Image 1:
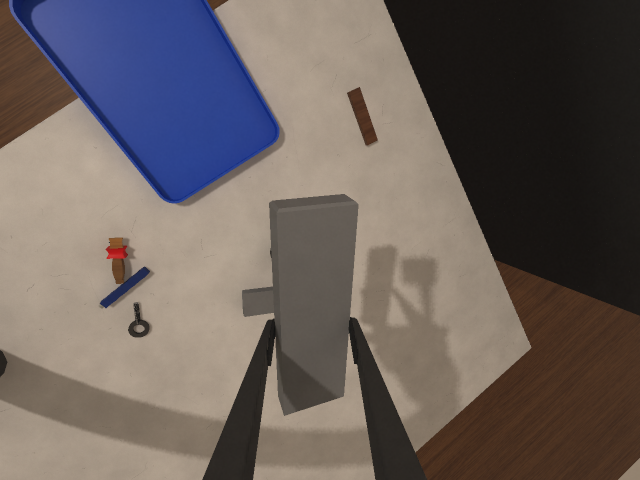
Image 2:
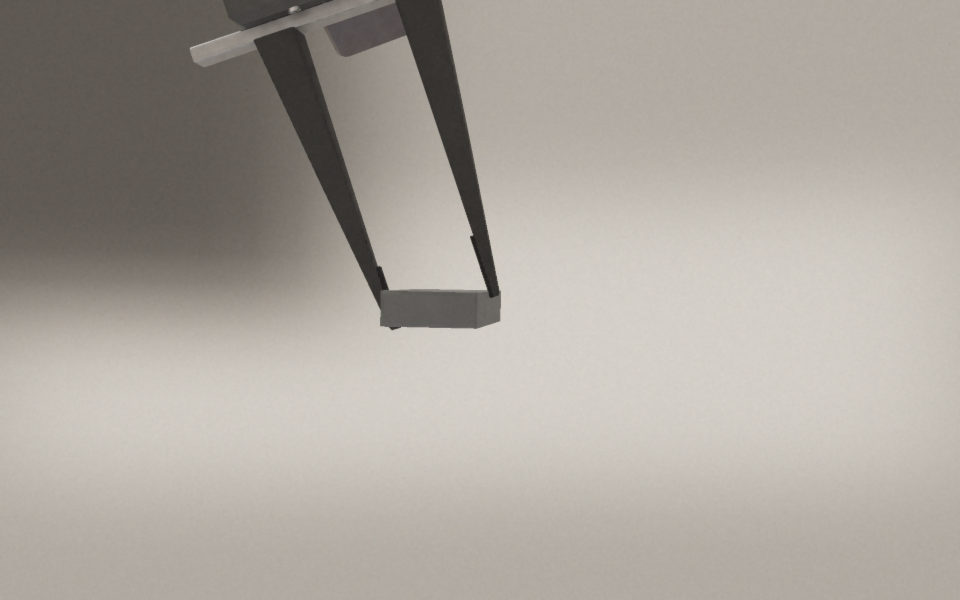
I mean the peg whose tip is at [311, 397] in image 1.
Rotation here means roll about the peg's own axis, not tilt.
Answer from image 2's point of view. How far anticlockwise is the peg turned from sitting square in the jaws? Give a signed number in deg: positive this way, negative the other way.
-19

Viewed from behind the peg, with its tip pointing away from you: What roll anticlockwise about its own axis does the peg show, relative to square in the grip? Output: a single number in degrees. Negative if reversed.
+19

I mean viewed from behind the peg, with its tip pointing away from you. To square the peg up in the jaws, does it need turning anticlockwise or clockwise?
Clockwise

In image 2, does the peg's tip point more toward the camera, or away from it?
Toward

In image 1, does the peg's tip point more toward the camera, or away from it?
Away

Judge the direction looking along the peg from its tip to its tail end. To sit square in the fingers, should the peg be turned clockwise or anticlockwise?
Anticlockwise
